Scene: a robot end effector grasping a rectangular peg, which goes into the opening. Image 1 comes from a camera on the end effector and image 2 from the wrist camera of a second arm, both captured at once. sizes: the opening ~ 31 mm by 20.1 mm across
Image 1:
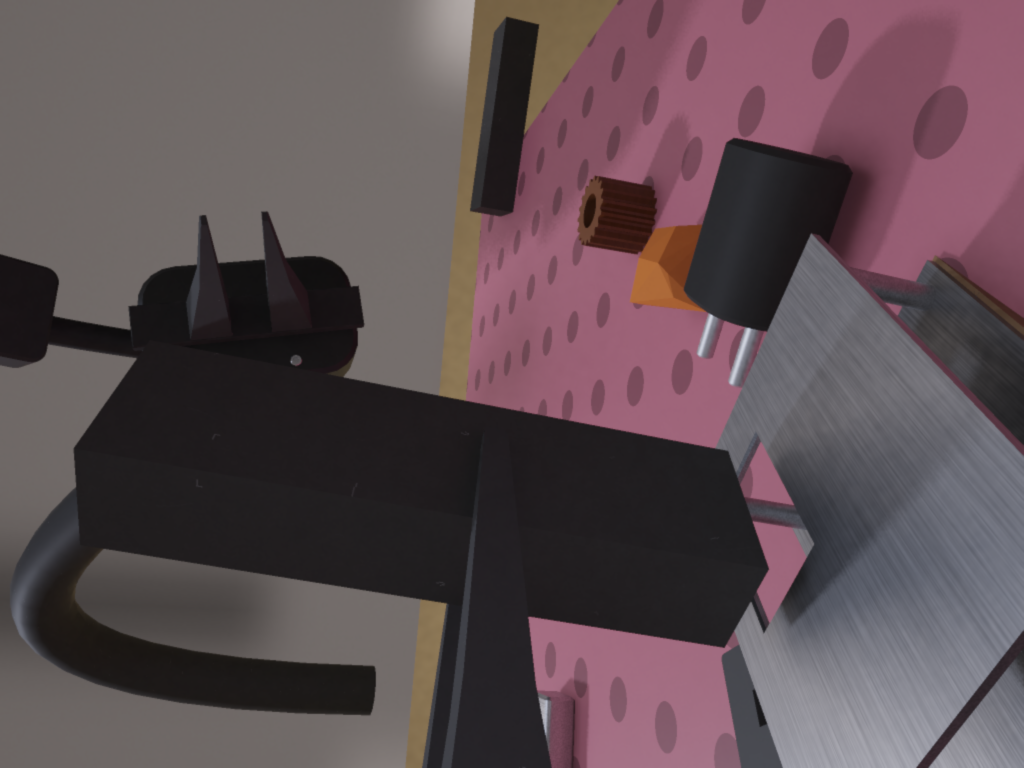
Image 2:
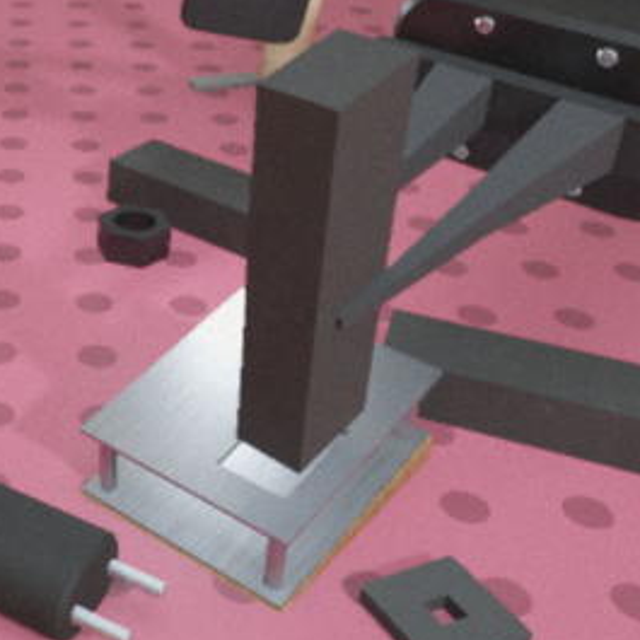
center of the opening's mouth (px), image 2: (283, 447)
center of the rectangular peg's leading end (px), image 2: (300, 424)
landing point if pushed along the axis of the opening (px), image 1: (761, 550)
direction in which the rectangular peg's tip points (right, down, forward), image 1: [0.97, 0.19, 0.13]
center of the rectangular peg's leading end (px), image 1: (726, 544)
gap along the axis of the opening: 0.68 cm
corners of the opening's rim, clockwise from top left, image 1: (755, 434), (811, 544), (764, 629), (718, 513)
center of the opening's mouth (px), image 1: (759, 527)
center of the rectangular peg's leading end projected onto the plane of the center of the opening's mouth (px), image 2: (298, 442)
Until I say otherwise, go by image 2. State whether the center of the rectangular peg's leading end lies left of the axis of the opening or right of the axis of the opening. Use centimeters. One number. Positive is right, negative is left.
+0.37
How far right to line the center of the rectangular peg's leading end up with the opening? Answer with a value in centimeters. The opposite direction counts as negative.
-0.37
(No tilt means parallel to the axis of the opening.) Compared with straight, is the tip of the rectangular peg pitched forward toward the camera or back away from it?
The tip is pitched back away from the camera.
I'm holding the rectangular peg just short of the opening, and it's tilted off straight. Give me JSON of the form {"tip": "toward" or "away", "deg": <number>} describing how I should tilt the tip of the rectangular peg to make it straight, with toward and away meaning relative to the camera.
{"tip": "toward", "deg": 2.2}
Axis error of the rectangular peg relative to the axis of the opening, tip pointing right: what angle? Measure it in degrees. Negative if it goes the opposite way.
+0.5
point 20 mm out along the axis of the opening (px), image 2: (289, 391)
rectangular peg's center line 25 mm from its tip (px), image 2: (307, 355)
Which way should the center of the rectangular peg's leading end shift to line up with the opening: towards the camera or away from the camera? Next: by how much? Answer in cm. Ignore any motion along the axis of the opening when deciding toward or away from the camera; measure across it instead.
0.24 cm towards
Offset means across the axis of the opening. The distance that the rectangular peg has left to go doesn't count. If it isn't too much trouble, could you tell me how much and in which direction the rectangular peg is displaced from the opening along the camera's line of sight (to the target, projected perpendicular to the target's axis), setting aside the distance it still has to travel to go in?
2.4 mm away from the camera
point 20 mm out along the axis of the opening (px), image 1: (657, 510)
